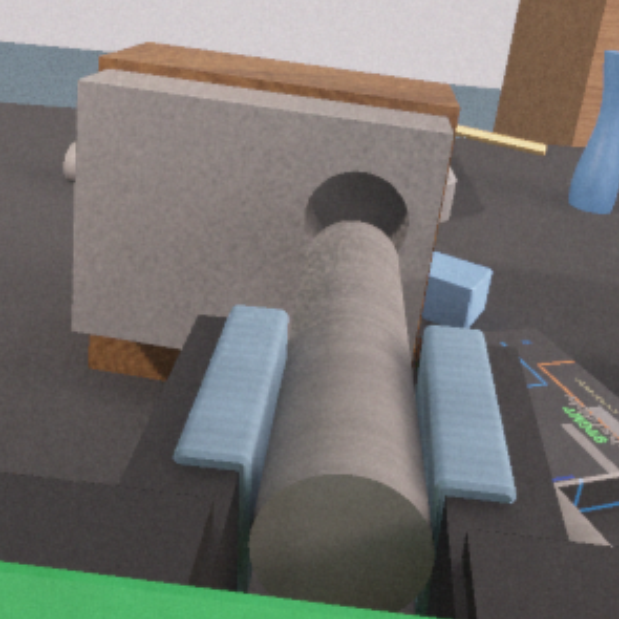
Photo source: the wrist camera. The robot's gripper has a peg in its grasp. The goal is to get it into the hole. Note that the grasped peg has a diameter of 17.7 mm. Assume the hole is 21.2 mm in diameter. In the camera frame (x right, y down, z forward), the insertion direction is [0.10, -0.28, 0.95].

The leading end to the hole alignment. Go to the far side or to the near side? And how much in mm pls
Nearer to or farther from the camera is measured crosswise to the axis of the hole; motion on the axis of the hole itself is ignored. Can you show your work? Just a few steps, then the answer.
Leading end at (351, 264), hole at (356, 221)
Gap along the axis ≈ 11.5 mm
Pushed straight in, it lands at (354, 242)
Its miss has a component of 20.9 px to the far side
Scale that way ≈ 4.6 px/mm
Offset = 20.9 / 4.6 = 4.5 mm
=> Near side, 4.5 mm
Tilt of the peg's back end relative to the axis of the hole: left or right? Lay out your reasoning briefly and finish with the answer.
Leading end at (351, 264)
50 mm back along its center line: (345, 424)
If it were straight, that would be at (329, 426)
The difference has a component of 15.5 px right
At about 8.19 px/mm, that's 15.5 / 8.19 = 1.9 mm
Its back end leans asin(1.9 / 50) = 2° that way, so its leading end points left
=> Right
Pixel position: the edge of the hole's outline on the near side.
(363, 171)
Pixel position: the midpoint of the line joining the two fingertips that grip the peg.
(350, 379)
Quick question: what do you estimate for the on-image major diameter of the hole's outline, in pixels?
105 px
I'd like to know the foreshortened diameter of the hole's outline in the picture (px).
98 px
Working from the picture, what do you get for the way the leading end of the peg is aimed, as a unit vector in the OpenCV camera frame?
[0.06, -0.28, 0.96]
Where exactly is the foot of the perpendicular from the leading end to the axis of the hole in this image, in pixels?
(353, 242)
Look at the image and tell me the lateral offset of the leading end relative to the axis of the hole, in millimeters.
4.6 mm
